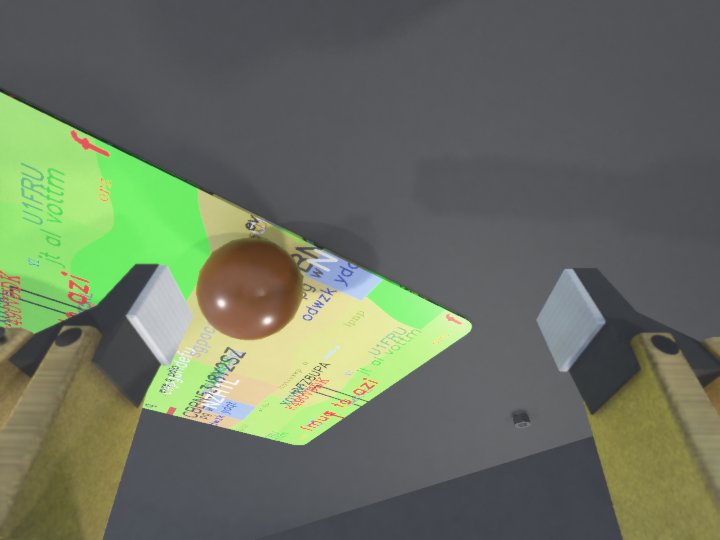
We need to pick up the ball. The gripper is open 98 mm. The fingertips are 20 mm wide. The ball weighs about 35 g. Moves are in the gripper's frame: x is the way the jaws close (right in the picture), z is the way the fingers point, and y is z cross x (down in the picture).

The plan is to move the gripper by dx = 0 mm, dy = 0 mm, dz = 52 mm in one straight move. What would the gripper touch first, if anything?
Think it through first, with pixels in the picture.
Path of the gripper's tip: [364, 293] to [365, 192]
Height above the table: 74 mm to 22 mm
Nothing is in the way.
Answer: Nothing
